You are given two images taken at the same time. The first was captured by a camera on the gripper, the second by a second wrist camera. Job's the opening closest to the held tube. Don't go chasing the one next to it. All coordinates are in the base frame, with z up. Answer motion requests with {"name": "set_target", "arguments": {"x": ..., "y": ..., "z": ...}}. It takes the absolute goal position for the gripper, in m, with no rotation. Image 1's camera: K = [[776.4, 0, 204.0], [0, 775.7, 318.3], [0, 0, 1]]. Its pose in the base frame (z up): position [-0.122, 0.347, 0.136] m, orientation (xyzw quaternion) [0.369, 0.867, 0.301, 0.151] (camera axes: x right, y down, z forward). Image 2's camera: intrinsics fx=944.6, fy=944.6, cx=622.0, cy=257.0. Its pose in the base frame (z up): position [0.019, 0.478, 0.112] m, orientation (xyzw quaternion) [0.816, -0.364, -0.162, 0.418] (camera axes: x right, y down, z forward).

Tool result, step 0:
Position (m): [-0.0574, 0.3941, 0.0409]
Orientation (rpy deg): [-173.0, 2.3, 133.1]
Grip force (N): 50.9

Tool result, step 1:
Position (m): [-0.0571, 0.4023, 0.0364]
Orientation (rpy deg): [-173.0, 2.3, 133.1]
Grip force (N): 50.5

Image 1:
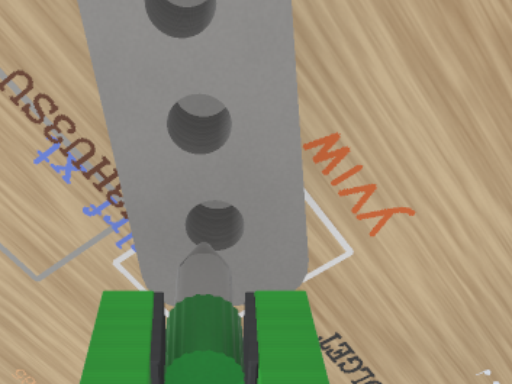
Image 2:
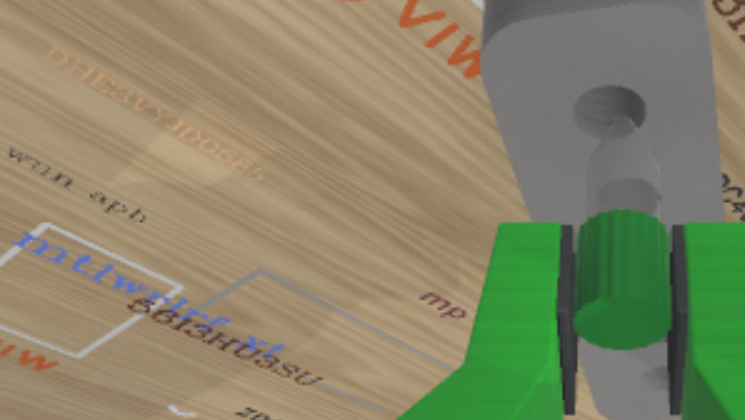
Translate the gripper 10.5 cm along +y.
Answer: {"name": "set_target", "arguments": {"x": -0.0571, "y": 0.5073, "z": 0.0364}}
